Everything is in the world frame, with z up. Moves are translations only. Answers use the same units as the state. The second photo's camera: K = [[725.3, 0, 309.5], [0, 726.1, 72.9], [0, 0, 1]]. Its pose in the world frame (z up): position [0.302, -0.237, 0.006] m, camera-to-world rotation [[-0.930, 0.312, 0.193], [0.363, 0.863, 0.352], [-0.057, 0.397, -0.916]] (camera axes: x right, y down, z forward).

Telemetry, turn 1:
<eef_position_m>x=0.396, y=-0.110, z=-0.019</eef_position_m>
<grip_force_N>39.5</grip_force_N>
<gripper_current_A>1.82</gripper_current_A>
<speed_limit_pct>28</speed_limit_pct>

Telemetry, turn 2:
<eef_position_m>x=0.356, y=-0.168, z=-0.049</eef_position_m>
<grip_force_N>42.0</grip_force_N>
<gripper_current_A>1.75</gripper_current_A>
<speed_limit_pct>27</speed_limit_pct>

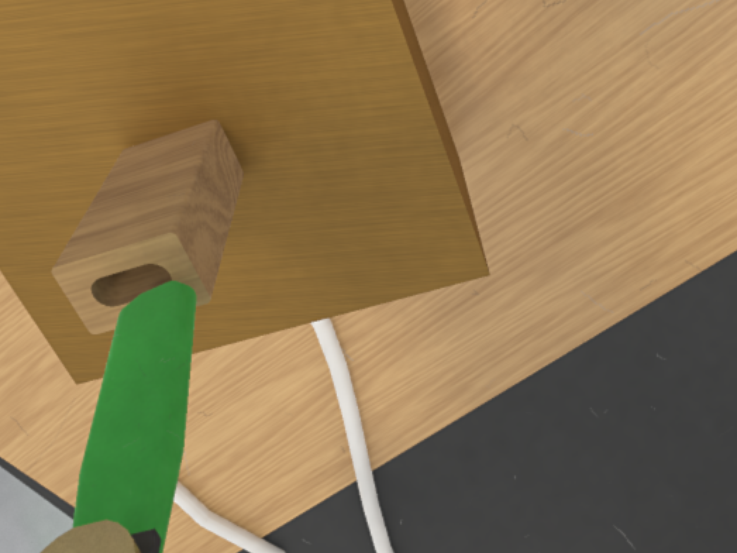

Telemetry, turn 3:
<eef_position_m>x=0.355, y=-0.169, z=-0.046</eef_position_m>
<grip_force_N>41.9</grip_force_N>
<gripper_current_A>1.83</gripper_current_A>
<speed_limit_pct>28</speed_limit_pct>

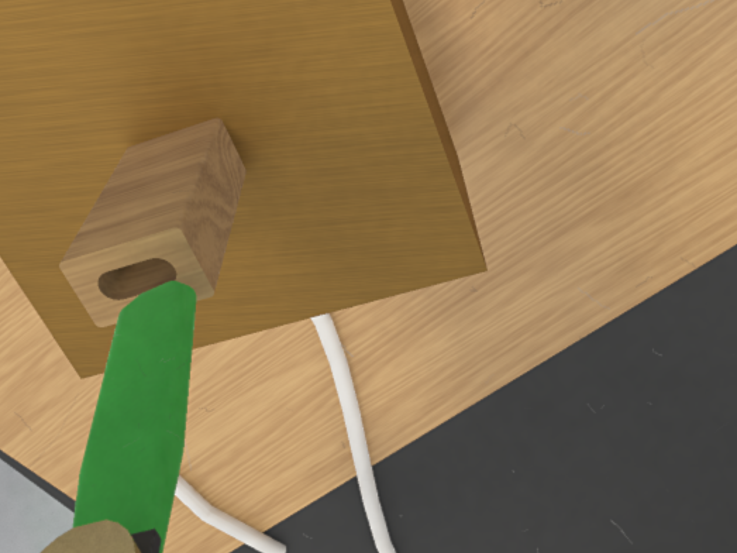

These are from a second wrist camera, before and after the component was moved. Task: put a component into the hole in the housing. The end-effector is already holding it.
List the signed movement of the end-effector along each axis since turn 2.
x=-0.001, y=-0.001, z=0.003

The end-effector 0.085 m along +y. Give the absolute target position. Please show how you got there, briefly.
Now at x=0.355, y=-0.169, z=-0.046
Move by x=0.000, y=0.085, z=0.000
x: 0.355 + 0.000 = 0.355
y: -0.169 + 0.085 = -0.084
z: -0.046 + 0.000 = -0.046
So: x=0.355, y=-0.084, z=-0.046
